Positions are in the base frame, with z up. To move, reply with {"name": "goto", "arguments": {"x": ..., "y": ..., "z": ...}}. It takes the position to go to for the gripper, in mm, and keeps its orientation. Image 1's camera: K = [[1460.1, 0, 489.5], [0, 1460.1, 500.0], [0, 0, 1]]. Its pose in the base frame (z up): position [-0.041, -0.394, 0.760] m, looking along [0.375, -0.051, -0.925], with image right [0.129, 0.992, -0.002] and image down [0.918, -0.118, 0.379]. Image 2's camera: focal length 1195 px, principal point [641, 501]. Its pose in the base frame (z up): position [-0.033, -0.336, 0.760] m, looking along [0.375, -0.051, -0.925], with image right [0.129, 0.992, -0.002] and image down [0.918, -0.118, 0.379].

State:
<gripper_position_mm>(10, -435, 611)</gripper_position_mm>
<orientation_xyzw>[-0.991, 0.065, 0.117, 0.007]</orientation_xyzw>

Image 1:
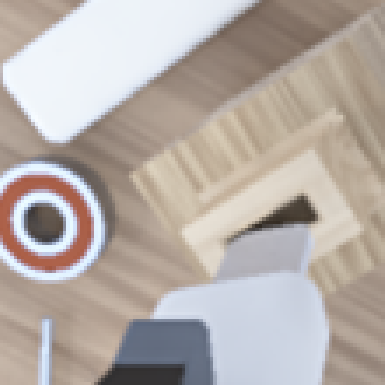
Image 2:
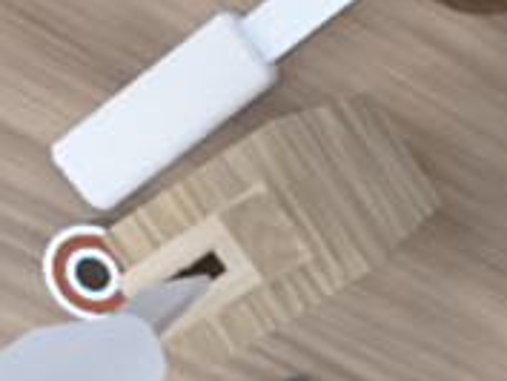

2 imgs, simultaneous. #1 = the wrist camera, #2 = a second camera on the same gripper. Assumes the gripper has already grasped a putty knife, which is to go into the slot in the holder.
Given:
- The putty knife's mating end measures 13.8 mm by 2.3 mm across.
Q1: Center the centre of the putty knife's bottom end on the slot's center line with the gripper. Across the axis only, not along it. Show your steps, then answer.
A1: Now at (10, -435, 611)
Move by (1, -2, 0)
x: 10 + 1 = 11
y: -435 - 2 = -437
z: 611 + 0 = 611
Final answer: {"name": "goto", "arguments": {"x": 11, "y": -437, "z": 611}}
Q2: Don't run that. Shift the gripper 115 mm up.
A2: {"name": "goto", "arguments": {"x": 10, "y": -435, "z": 726}}
